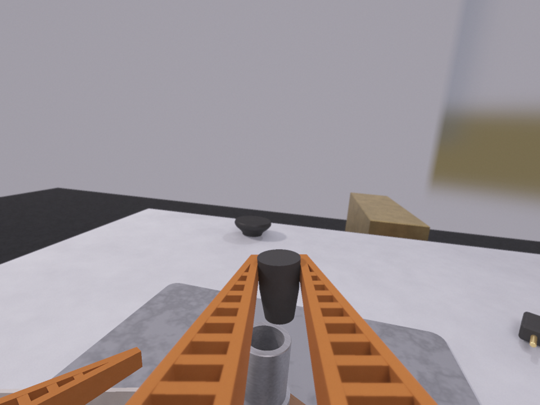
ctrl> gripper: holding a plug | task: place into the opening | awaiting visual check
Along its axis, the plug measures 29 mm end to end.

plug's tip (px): (279, 315)
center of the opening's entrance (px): (265, 337)
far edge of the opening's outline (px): (266, 325)
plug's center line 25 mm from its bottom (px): (278, 264)
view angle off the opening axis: 54°
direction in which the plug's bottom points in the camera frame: [0.02, 0.98, 0.20]
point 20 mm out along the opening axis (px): (268, 299)
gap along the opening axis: 13.4 mm
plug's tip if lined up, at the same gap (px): (267, 311)
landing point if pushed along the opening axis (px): (277, 341)
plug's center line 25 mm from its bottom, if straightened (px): (284, 265)

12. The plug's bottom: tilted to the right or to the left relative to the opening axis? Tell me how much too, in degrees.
right, 5°

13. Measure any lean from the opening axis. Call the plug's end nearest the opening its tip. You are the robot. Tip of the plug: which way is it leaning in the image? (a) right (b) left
a

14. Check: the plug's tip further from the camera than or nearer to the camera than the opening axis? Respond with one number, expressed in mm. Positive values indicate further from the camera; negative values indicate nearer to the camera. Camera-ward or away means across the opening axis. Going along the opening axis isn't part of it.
-2.0

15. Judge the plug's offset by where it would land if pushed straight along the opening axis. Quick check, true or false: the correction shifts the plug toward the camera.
False
